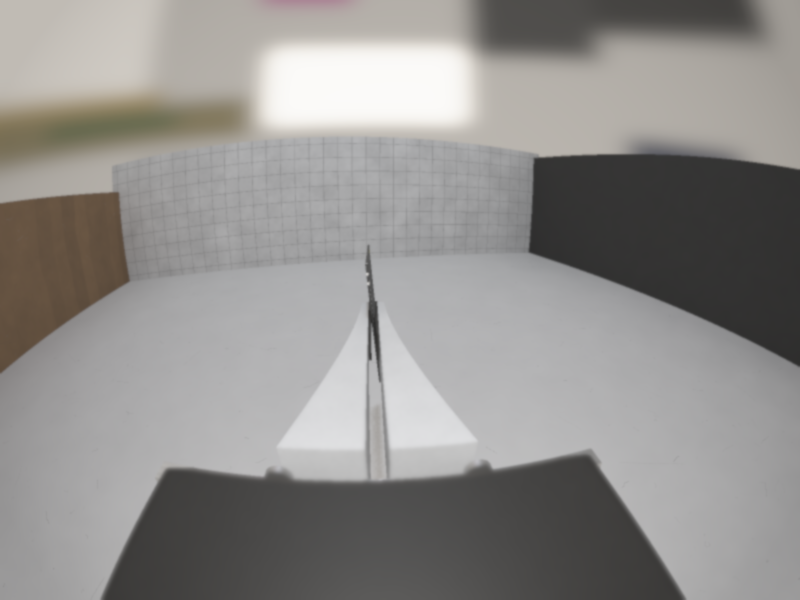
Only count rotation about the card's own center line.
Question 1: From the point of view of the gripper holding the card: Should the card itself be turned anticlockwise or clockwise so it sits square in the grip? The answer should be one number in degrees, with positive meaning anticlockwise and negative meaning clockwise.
-5

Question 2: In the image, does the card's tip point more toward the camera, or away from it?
away

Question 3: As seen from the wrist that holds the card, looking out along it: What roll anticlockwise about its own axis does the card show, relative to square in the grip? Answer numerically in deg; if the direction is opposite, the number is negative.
5

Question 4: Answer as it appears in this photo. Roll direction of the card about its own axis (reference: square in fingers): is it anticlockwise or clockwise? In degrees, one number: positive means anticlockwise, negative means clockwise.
5

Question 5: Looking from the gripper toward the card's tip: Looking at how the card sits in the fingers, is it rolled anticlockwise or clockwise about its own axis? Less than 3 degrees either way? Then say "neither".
anticlockwise
